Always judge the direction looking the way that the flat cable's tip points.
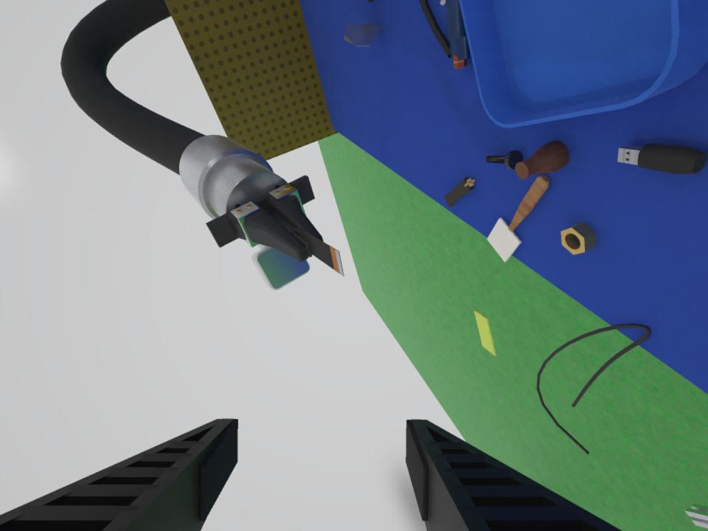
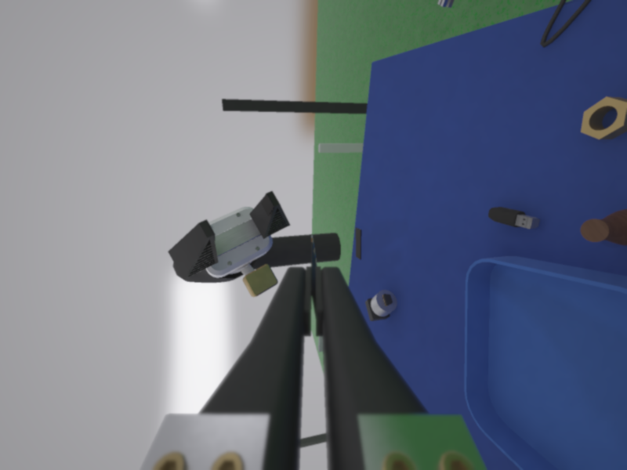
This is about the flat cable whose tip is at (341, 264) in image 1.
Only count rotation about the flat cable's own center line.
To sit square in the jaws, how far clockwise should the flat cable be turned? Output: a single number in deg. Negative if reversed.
+8
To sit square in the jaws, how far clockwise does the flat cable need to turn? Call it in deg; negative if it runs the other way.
+8
